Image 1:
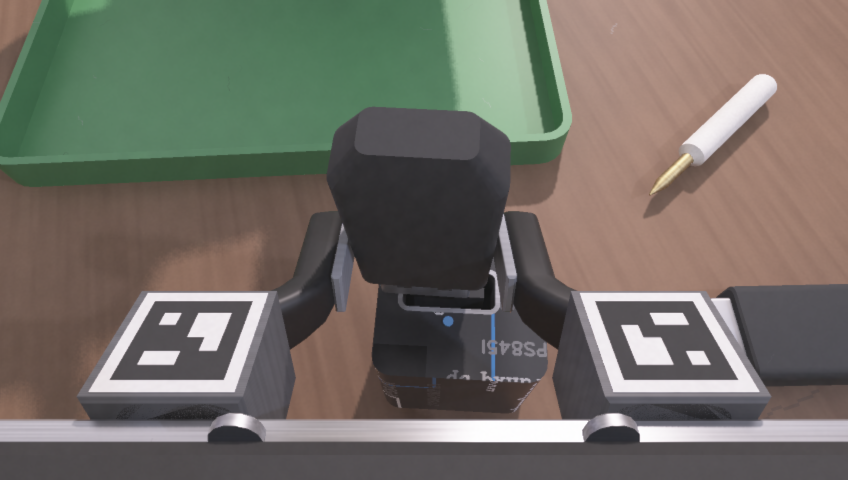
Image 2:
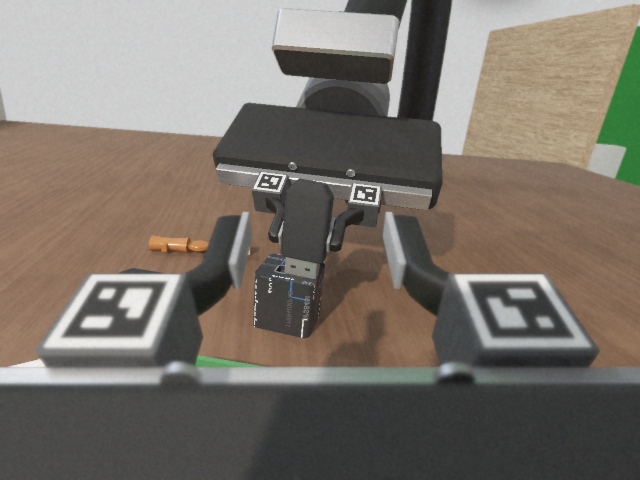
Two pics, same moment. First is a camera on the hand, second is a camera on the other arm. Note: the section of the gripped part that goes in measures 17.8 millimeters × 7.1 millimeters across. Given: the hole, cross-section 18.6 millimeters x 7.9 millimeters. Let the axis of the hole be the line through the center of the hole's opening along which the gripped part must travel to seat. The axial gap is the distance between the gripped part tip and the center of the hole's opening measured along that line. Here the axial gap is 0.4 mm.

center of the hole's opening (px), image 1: [449, 289]
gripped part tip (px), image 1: [426, 279]
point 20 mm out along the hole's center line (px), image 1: [452, 245]
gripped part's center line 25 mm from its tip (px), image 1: [423, 225]
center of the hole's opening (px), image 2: [293, 271]
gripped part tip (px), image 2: [301, 273]
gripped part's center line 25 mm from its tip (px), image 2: [306, 229]
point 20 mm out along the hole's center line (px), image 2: [296, 237]
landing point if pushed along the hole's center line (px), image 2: [301, 274]
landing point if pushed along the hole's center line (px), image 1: [426, 279]

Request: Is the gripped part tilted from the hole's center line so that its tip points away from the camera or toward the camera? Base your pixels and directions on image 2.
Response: toward

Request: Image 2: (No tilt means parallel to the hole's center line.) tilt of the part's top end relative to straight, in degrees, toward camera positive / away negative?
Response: -2.8°

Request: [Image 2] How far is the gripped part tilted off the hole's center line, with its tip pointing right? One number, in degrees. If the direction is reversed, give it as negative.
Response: -1.3

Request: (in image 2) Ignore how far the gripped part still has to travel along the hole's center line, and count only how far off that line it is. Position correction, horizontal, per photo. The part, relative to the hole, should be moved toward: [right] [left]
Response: Left

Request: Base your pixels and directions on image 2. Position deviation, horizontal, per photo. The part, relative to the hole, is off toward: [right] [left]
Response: Right

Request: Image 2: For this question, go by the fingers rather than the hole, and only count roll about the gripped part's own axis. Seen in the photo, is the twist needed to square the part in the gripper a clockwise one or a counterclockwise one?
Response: It's a counterclockwise twist.

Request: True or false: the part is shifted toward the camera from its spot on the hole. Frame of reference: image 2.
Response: True

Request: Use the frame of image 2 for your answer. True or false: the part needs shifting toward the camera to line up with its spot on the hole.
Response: False
